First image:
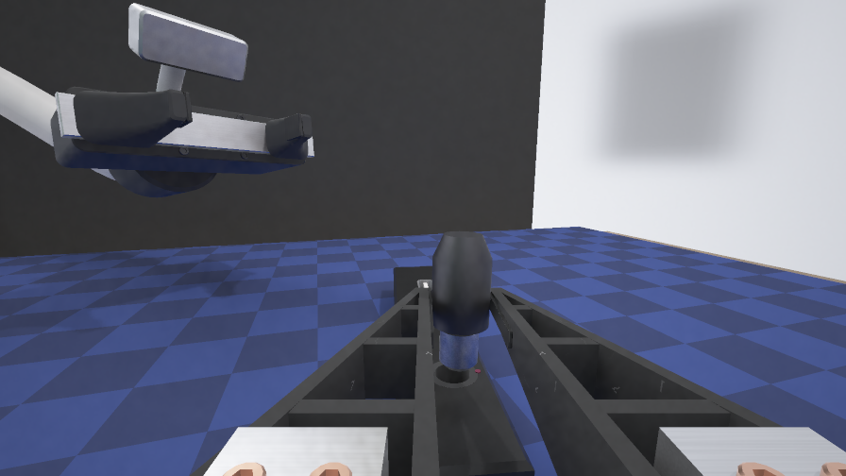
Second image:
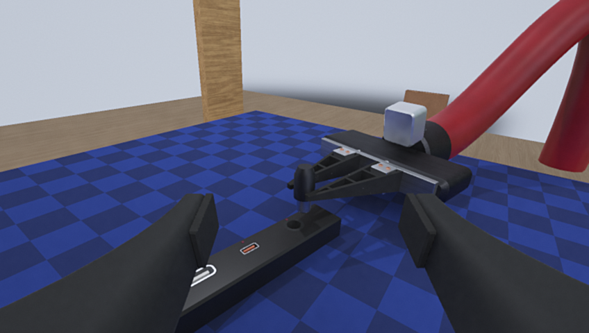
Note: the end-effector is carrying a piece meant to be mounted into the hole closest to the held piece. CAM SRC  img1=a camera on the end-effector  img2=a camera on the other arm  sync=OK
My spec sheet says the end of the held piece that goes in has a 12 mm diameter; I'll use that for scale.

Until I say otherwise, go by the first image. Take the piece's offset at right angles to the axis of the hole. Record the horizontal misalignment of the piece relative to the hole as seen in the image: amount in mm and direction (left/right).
2 mm right

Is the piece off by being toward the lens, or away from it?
Toward the lens, 10 mm.

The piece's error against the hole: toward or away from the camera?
Toward
